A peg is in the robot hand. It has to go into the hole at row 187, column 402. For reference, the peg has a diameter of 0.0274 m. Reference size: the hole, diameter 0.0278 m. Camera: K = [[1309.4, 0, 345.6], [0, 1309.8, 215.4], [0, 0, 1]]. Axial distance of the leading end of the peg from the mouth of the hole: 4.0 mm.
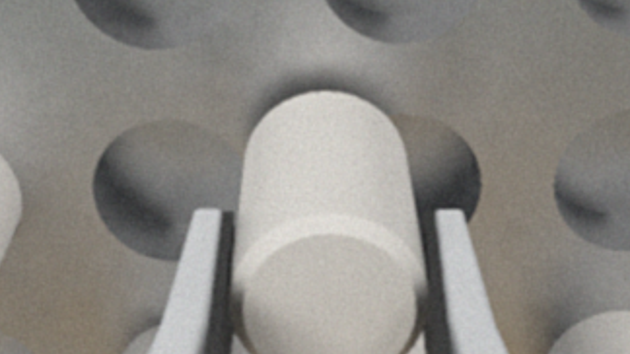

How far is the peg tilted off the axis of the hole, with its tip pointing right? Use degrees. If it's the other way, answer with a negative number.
-1
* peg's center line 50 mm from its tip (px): [329, 309]
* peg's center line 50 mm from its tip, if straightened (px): [323, 320]
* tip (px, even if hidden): [325, 163]
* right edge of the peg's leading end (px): [393, 159]
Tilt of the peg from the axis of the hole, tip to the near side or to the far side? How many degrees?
far side, 2 degrees
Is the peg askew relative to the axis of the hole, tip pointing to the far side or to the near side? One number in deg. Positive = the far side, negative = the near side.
2
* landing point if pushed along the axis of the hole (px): [325, 153]
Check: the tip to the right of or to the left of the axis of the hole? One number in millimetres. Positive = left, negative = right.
13.1
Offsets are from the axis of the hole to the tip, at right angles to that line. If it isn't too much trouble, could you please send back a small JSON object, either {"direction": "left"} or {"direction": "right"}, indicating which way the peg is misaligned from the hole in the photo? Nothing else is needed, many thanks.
{"direction": "left"}
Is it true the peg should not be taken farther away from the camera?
No
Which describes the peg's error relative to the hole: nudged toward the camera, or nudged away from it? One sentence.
It's nudged toward the camera.
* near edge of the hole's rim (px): [400, 114]
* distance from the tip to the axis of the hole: 14.9 mm
